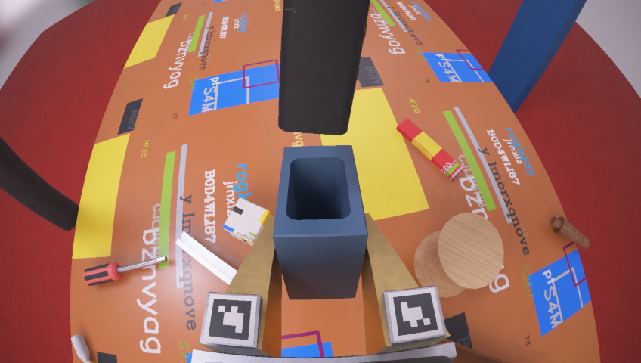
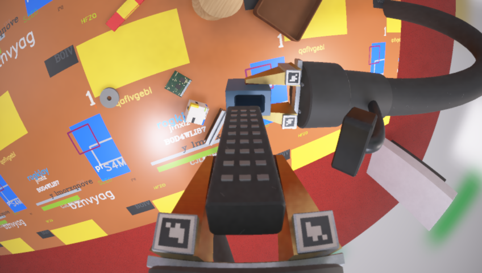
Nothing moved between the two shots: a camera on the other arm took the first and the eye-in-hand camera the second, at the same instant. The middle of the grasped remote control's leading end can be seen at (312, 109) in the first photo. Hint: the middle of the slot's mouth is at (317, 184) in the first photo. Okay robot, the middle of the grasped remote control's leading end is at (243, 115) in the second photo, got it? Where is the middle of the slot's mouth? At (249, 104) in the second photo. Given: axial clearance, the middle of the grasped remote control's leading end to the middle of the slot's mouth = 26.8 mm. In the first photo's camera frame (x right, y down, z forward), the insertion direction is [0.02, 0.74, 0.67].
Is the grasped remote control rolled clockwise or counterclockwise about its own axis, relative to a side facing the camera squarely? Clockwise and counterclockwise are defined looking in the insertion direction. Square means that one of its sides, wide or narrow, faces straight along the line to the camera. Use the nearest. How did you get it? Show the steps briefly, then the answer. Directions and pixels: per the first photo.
Across its tip, its midline runs from (284, 107) to (340, 111)
Square to the camera, that would run from (285, 107) to (340, 112)
So it's rolled about 2° counterclockwise
Final answer: Counterclockwise
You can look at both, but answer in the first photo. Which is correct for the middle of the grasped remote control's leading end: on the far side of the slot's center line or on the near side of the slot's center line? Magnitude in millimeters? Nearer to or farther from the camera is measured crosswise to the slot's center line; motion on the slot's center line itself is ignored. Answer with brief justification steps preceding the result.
The first photo: tip at (312, 109), slot at (317, 184)
The second photo: tip at (243, 115), slot at (249, 104)
Let g be the gap along the axis, d the offset away from the first photo's camera, and s the offset to the right in the first photo
s ≈ -0.8 mm
In the first photo it looks 24.1 mm out along the axis: 0.73 g + 0.68 d = 24.1
In the second photo it looks -6.6 mm across the axis (right is positive): -1.0 d + 0.06 s = -6.6
Solving: g = 26.9 mm, d = 6.6 mm
Final answer: 6.6 mm to the far side
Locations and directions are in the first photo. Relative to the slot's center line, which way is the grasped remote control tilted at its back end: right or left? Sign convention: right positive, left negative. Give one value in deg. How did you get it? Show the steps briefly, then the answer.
Tip at (312, 109)
30 mm back along its center line: (322, 16)
If it were straight, that would be at (309, 16)
The difference has a component of 12.9 px right
At about 3.64 px/mm, that's 12.9 / 3.64 = 3.5 mm
Its back end leans asin(3.5 / 30) = 7° that way, so its tip points left
Final answer: 7
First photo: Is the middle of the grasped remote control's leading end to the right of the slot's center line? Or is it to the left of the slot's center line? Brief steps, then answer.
Tip at (312, 109), slot at (317, 184)
Gap along the axis ≈ 26.8 mm
Pushed straight in, it lands at (315, 173)
Its miss has a component of 2.3 px left
Scale that way ≈ 2.7 px/mm
Offset = 2.3 / 2.7 = 0.9 mm
Final answer: Left
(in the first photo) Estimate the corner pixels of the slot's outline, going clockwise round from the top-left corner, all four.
(291, 158), (343, 157), (351, 218), (285, 220)
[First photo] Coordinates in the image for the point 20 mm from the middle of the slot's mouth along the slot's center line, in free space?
(316, 138)
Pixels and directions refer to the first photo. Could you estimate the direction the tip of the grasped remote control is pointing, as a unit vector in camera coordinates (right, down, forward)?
[-0.10, 0.74, 0.67]
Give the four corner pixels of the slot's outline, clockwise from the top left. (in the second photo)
(234, 94), (265, 94), (264, 113), (234, 113)
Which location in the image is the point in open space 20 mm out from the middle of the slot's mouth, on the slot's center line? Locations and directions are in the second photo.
(250, 111)
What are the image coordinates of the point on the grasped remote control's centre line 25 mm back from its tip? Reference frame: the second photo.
(243, 125)
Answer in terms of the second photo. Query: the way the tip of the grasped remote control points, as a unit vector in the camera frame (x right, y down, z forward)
[0.01, -0.41, 0.91]
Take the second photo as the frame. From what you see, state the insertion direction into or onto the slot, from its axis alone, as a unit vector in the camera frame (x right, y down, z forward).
[0.01, -0.52, 0.86]
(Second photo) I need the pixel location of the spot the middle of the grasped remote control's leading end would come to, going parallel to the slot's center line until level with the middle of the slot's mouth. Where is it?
(243, 104)
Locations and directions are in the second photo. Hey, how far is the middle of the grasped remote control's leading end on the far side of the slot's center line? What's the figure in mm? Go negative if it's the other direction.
0.7
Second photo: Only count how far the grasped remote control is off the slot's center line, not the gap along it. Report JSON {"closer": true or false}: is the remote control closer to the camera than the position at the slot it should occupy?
{"closer": false}
